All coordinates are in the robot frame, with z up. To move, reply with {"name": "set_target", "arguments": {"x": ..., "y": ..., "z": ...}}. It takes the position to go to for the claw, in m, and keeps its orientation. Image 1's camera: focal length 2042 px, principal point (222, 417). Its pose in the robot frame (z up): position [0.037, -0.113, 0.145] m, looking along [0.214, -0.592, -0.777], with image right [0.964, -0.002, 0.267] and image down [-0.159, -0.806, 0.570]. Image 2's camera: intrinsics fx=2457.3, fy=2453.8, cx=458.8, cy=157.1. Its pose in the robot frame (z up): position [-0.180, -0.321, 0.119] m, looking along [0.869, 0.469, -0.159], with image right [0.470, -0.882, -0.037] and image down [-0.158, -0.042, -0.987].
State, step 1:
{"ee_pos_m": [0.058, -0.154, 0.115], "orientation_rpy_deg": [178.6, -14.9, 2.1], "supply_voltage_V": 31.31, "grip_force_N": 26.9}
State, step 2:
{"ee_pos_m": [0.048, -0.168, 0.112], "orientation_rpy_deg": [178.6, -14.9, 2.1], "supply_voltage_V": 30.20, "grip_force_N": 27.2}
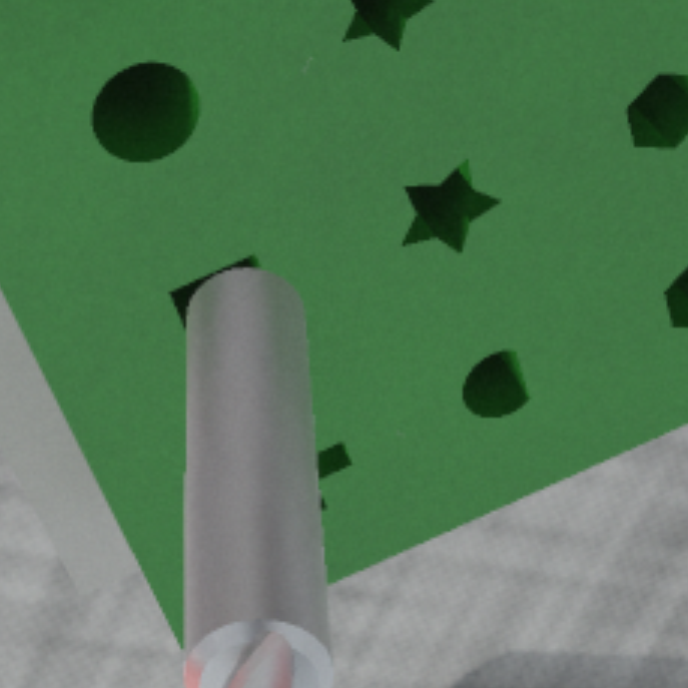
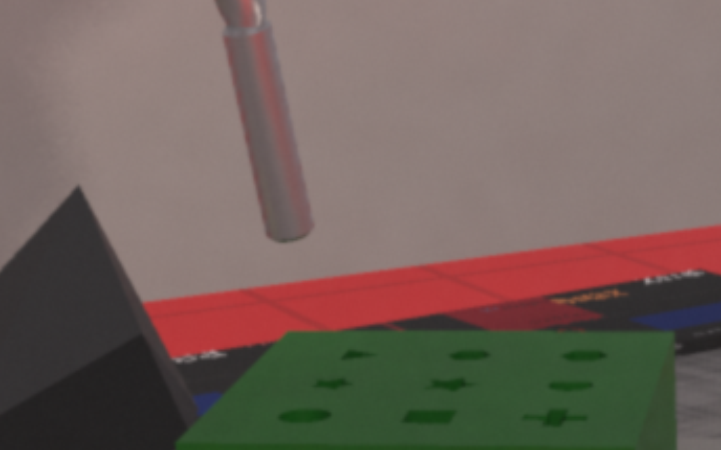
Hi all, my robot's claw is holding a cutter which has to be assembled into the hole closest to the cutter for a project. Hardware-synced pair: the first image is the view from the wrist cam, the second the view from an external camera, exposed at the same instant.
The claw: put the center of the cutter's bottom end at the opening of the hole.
{"name": "set_target", "arguments": {"x": 0.048, "y": -0.168, "z": 0.090}}
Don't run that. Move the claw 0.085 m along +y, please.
{"name": "set_target", "arguments": {"x": 0.048, "y": -0.083, "z": 0.112}}
